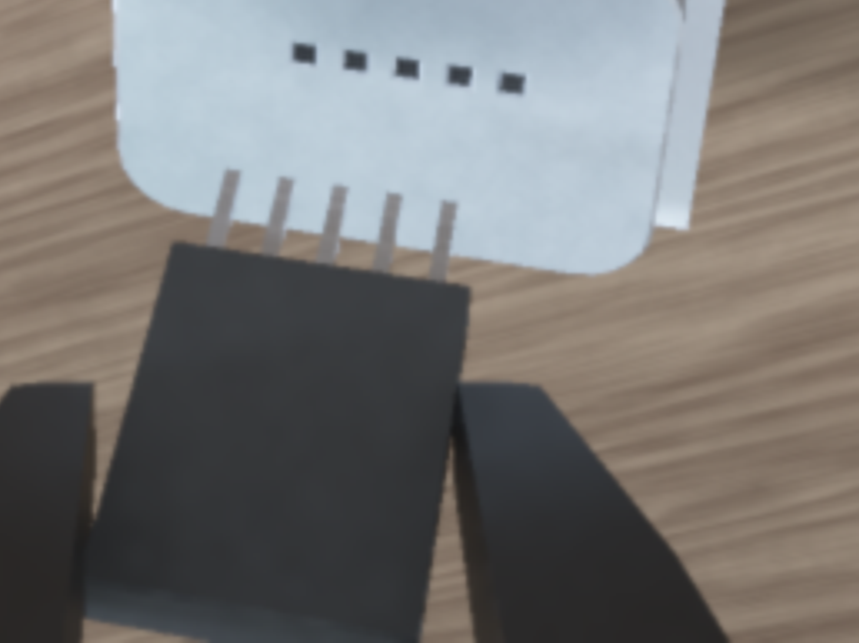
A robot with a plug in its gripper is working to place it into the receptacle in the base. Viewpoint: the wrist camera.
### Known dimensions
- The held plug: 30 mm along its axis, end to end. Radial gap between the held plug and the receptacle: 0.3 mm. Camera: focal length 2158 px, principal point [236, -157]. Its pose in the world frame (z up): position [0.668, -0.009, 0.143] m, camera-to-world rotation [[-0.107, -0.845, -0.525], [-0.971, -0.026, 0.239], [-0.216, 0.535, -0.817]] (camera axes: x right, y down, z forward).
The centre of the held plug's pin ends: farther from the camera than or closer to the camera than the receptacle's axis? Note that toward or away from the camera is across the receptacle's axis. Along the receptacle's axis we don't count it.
Farther
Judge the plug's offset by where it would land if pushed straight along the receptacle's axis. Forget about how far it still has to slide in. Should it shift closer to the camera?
Yes
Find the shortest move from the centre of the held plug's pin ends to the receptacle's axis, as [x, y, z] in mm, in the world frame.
[2.6, -3.0, 0.0]
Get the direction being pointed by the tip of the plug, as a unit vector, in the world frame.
[0.16, -0.01, -0.99]
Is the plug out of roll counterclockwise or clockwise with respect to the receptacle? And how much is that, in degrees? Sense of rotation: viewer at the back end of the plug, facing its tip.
0°
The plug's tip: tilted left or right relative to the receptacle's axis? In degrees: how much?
Left, 2°
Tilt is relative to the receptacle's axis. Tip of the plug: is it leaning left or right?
Left.
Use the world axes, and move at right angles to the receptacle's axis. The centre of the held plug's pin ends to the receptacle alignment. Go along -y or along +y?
-y
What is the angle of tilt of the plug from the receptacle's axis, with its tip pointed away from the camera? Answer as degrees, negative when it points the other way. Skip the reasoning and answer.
-9
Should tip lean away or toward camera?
away
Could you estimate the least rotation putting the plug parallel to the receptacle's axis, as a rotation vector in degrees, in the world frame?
[0, 9, 0]
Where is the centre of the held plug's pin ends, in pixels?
[340, 190]
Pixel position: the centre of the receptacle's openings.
[407, 70]
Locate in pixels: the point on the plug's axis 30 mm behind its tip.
[247, 623]
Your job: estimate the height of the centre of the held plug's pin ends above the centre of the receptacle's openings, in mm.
9.3 mm
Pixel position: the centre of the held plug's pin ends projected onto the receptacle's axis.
[384, 162]
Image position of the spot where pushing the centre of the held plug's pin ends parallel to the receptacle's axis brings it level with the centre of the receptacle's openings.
[365, 98]
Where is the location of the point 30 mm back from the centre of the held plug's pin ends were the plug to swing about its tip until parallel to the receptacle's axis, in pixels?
[240, 569]
